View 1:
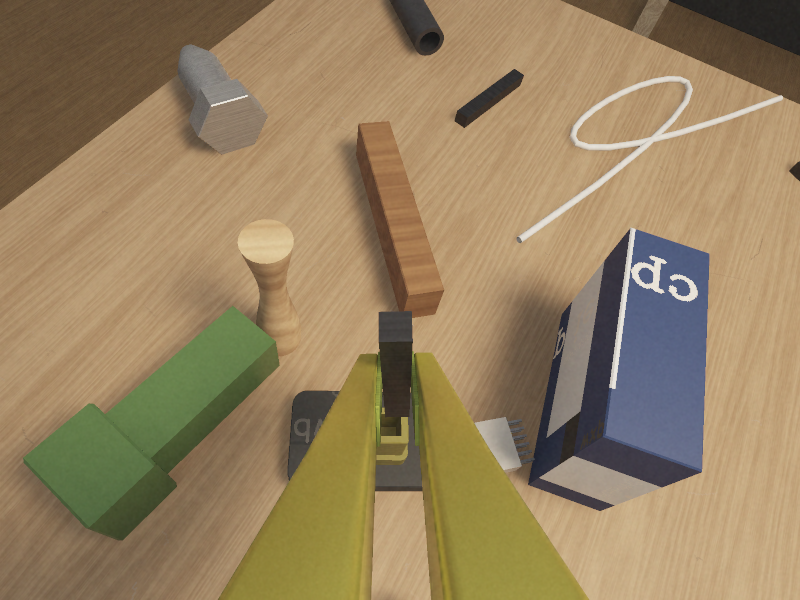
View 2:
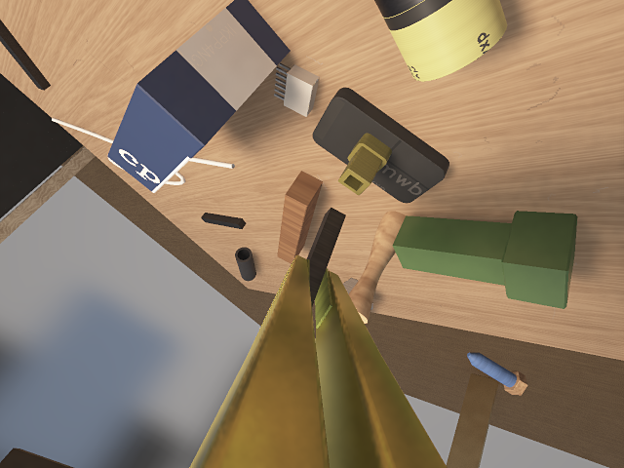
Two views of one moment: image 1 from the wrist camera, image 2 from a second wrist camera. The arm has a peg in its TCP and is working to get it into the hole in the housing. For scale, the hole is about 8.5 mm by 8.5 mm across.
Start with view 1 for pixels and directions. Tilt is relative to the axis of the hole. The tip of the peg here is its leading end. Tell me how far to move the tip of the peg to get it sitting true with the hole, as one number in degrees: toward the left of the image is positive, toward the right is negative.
6°

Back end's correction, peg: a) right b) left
a

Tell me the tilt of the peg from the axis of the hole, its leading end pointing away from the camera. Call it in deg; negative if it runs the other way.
4

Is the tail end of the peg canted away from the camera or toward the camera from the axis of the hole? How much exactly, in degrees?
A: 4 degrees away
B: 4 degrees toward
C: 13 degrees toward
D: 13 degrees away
B

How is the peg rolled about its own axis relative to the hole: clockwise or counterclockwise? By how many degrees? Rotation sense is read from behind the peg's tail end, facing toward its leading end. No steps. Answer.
0 degrees
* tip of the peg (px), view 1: (397, 405)
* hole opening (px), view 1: (390, 424)
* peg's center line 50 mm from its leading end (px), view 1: (395, 346)
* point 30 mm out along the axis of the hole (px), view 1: (400, 397)
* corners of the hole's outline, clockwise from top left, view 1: (378, 413), (400, 414), (401, 436), (379, 435)
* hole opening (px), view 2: (353, 183)
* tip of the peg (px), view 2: (335, 214)
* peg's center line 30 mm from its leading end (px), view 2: (314, 267)
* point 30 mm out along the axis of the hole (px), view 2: (328, 227)
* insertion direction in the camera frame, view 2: [0.46, -0.77, 0.45]
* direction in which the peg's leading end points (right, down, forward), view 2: [0.34, -0.82, 0.45]
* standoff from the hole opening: 22 mm
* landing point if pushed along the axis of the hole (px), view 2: (353, 183)
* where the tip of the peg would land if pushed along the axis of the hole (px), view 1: (390, 424)

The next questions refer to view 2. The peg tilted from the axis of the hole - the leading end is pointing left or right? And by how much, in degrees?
left, 7 degrees
